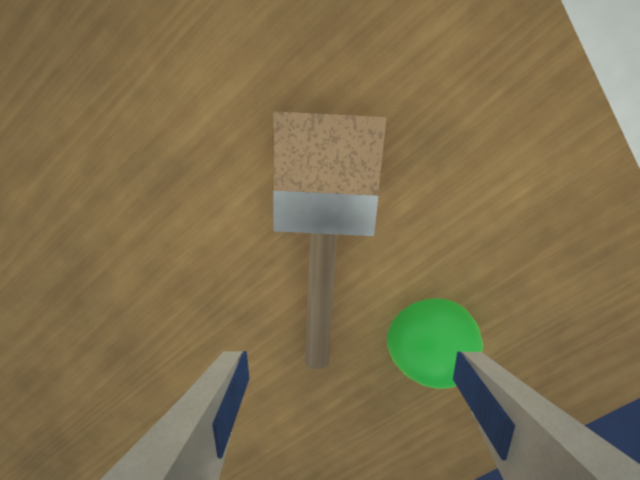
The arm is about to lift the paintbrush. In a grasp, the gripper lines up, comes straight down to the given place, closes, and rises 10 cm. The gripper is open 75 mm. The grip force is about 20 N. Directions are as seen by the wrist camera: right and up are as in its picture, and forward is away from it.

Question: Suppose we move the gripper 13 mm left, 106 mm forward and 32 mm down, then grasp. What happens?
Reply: It's held firmly, and lifts cleanly.

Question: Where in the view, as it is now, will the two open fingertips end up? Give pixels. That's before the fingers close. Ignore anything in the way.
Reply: [269, 340] and [366, 340]

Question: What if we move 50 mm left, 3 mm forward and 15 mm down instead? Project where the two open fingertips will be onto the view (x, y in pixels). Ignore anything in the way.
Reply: [119, 400] and [317, 401]

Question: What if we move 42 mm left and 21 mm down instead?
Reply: [133, 420] and [338, 421]

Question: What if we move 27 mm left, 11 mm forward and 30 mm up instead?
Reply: [190, 277] and [374, 277]
